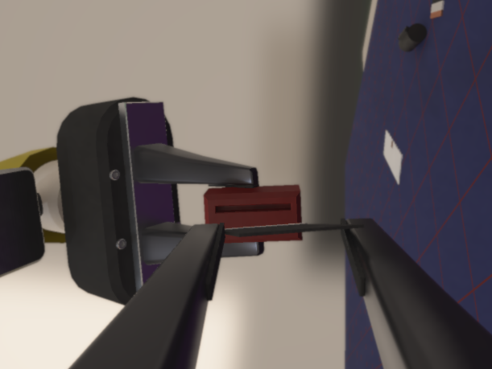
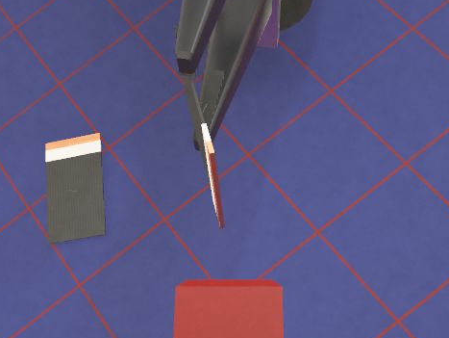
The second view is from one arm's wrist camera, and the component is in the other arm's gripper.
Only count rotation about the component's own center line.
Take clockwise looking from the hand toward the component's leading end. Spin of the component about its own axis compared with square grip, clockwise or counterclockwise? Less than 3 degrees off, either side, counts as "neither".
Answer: neither
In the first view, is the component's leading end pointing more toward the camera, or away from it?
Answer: Away
